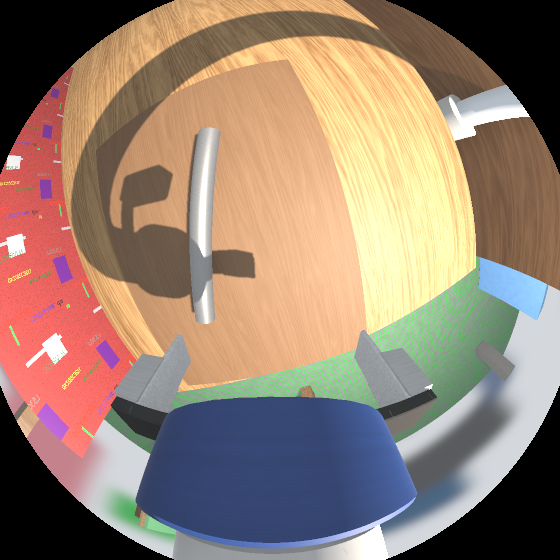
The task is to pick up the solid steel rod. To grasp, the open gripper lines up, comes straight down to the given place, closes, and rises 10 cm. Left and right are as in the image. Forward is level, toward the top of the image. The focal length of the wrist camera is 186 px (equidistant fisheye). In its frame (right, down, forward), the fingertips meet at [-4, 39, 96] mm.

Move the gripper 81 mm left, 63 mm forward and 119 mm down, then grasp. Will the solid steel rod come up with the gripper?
Yes

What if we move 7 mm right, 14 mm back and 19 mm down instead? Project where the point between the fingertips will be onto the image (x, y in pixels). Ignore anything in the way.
[282, 350]

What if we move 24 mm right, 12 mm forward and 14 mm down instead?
[312, 318]

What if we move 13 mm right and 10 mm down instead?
[293, 340]

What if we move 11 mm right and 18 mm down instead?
[288, 333]
